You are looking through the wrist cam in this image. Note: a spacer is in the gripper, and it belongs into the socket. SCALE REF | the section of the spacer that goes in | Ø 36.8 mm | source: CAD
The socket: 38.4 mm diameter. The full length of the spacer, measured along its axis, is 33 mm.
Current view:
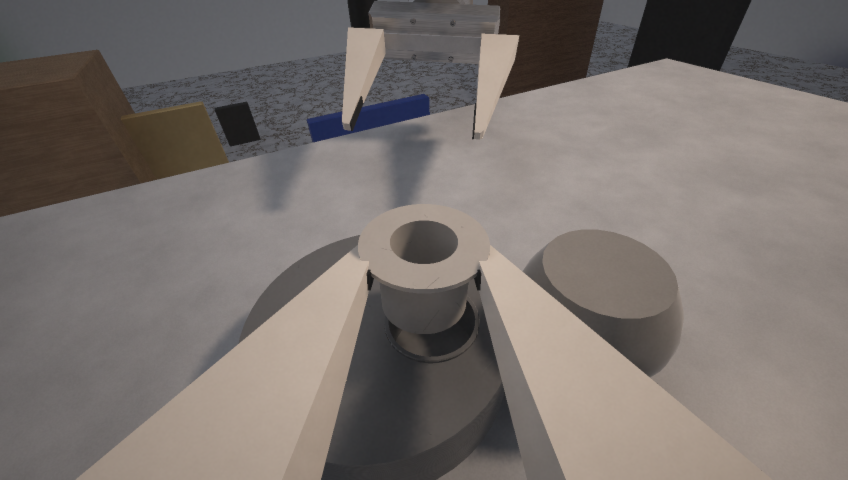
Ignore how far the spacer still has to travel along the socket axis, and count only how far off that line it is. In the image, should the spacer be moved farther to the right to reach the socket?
Yes

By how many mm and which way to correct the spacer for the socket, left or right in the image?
2.9 mm right

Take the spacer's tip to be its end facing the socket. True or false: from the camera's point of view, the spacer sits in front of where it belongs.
False

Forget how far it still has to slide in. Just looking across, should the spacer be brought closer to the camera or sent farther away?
closer

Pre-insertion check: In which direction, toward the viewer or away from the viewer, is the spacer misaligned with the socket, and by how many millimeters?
Away from the viewer, 3.8 mm

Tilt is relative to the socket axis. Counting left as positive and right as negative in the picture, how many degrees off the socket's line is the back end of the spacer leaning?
-3°

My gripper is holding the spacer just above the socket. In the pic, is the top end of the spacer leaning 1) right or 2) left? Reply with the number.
1

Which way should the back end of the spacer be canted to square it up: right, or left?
It should be canted left.
